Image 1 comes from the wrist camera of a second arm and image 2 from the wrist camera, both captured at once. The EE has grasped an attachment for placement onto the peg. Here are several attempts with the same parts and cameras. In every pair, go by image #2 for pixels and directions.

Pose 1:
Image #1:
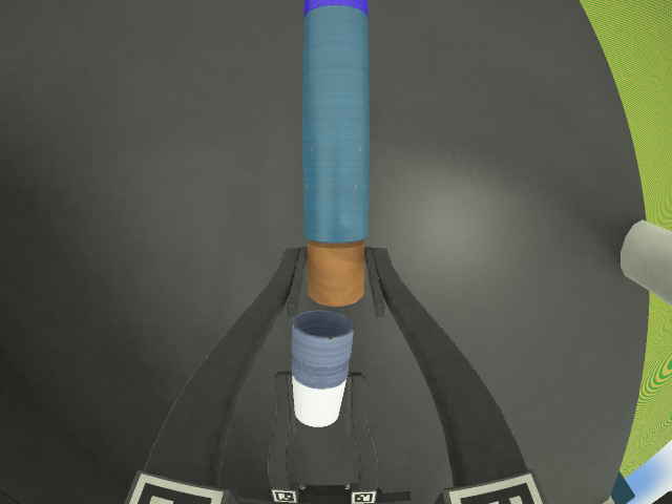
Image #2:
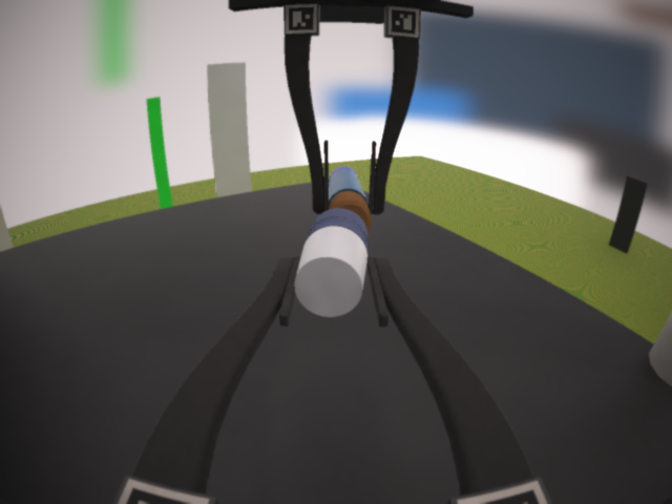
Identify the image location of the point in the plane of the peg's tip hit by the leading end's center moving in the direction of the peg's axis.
x=338, y=226

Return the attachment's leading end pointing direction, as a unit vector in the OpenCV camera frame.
[0.08, -0.37, 0.92]

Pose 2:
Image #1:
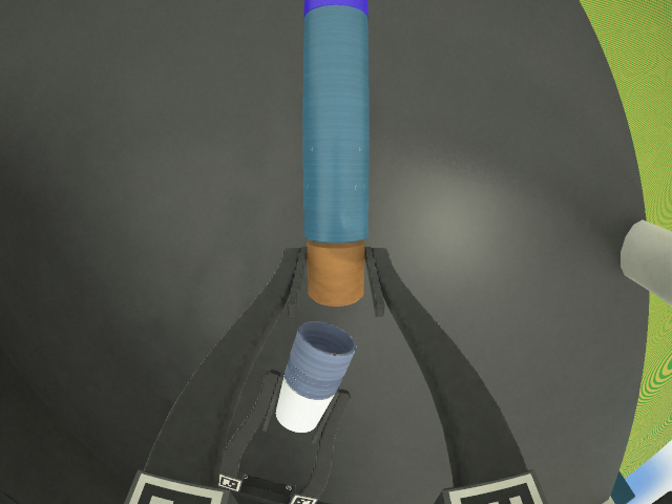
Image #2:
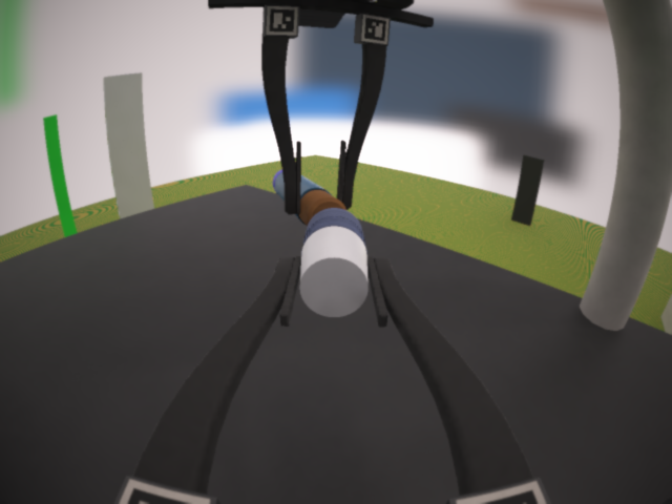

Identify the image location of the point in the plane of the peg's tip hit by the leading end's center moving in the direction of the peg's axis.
x=322, y=223

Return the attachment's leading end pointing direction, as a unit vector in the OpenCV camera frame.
[0.00, -0.38, 0.92]
